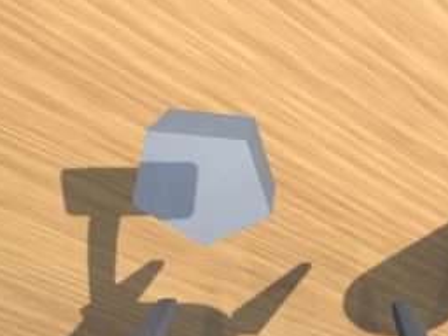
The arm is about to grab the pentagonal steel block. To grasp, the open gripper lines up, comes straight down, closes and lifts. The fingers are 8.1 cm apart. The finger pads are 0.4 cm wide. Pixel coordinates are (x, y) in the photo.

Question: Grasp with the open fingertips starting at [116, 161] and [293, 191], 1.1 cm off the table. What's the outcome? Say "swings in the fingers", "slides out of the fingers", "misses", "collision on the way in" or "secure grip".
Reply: secure grip
